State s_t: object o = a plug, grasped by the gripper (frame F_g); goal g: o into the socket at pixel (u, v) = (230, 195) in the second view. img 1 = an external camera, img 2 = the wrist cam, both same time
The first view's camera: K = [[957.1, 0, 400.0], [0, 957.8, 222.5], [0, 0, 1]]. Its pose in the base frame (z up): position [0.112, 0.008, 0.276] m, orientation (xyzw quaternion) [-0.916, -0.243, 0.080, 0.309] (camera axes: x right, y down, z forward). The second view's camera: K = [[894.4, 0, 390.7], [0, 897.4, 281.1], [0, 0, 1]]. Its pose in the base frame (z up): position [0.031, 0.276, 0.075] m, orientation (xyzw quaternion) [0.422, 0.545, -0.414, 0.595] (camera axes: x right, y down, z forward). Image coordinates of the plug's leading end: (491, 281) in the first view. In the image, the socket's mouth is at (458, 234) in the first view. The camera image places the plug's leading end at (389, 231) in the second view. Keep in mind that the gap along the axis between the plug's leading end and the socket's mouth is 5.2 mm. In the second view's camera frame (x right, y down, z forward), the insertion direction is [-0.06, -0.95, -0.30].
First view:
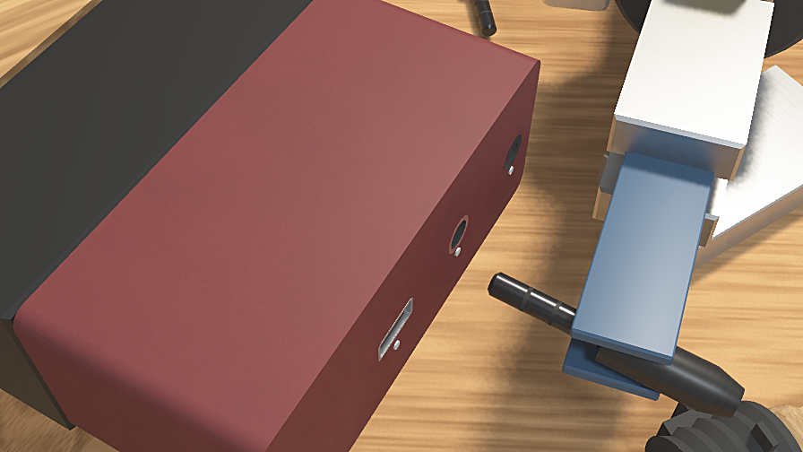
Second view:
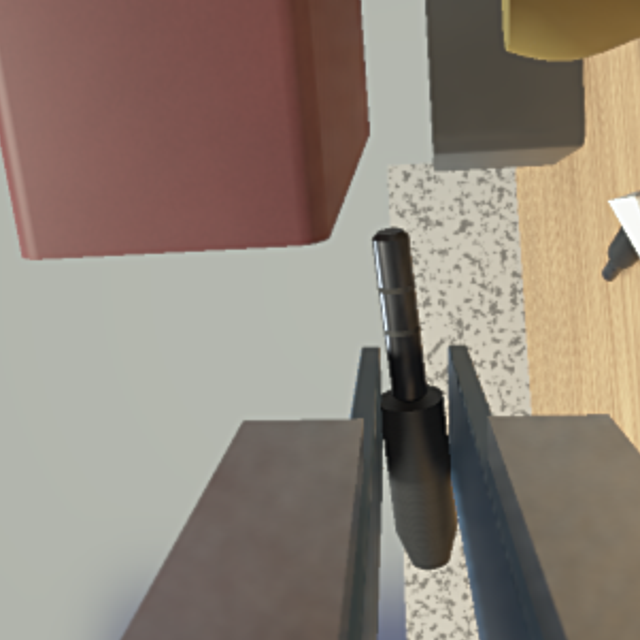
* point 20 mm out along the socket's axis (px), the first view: (542, 272)
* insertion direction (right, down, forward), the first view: [-0.87, -0.40, 0.30]
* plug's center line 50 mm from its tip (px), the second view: (423, 498)
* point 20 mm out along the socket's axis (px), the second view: (243, 303)
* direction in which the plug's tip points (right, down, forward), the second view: [-0.12, -0.95, -0.29]
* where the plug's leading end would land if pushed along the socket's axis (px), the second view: (387, 200)
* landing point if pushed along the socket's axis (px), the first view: (472, 273)
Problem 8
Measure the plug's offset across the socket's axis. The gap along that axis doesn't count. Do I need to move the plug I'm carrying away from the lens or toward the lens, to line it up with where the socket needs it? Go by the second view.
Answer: I need to move it away from the lens.
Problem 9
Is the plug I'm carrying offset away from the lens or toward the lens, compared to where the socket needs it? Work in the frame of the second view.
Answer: It's offset toward the lens.
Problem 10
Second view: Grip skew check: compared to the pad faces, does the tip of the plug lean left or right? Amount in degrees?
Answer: left, 6 degrees
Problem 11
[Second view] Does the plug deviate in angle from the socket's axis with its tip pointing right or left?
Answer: left
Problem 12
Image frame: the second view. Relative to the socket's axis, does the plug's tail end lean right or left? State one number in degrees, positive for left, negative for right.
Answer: -3
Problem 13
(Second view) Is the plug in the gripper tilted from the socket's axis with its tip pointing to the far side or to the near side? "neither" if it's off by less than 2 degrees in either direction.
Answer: neither
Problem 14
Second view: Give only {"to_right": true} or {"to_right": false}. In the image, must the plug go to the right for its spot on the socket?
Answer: {"to_right": false}
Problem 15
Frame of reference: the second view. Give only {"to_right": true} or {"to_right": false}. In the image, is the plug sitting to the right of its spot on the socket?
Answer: {"to_right": true}
